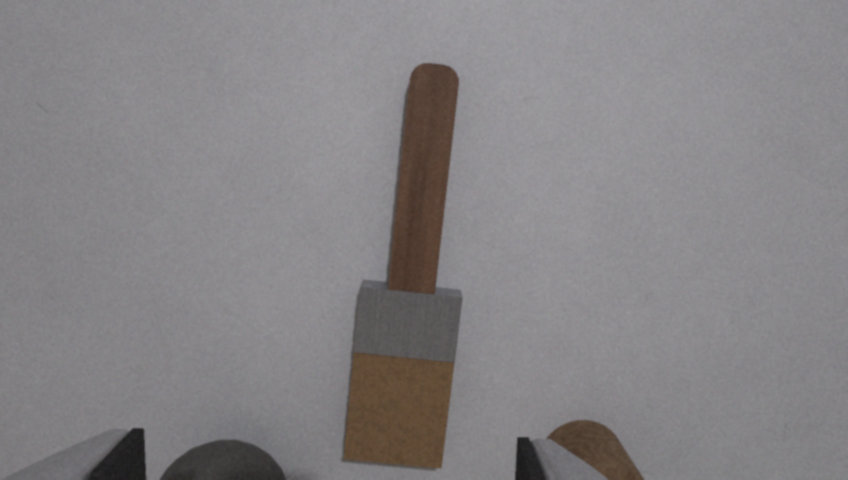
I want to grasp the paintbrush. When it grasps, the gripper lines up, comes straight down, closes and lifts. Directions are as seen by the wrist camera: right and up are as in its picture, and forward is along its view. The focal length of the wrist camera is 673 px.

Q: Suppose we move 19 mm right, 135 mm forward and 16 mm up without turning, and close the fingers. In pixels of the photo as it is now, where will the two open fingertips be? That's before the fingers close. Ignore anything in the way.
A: (332, 312) and (515, 316)

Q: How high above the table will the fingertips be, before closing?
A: 2 mm

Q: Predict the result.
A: It's held firmly, and lifts cleanly.
